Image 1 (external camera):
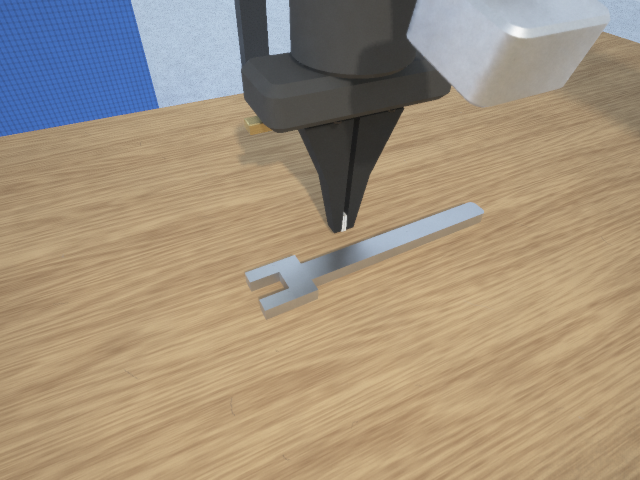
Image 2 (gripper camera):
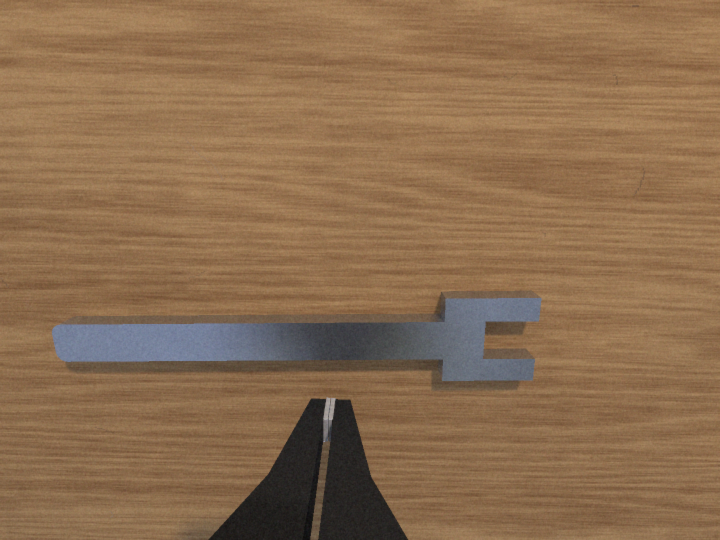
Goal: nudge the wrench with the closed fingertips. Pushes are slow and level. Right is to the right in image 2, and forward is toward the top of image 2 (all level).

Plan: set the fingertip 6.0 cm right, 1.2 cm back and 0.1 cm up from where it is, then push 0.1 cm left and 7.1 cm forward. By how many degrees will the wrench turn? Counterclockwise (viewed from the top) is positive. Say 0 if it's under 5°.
25
